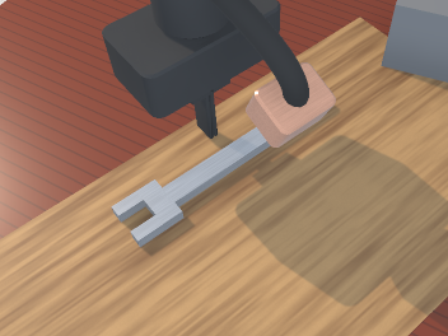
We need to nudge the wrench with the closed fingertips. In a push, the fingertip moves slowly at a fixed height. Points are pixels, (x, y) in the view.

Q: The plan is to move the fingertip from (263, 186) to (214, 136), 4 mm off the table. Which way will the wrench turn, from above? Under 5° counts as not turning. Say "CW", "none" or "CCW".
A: CCW
